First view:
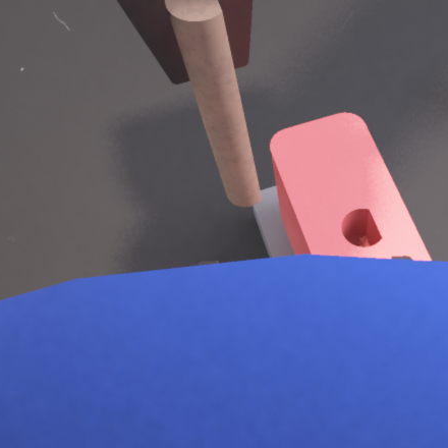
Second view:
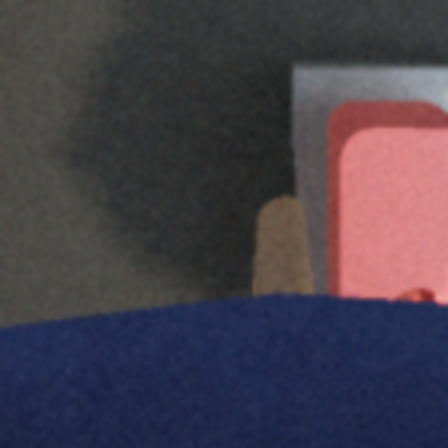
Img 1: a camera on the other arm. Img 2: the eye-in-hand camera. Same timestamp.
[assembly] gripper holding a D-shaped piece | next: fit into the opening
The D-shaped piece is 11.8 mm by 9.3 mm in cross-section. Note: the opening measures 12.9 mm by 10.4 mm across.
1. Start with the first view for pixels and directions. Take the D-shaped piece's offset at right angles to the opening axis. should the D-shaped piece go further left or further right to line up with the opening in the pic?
further right
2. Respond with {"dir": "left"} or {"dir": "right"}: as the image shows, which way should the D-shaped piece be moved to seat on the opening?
{"dir": "right"}
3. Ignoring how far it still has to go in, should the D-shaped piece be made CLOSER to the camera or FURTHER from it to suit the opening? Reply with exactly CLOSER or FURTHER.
CLOSER
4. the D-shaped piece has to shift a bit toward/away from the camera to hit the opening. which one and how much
toward, 13.9 mm
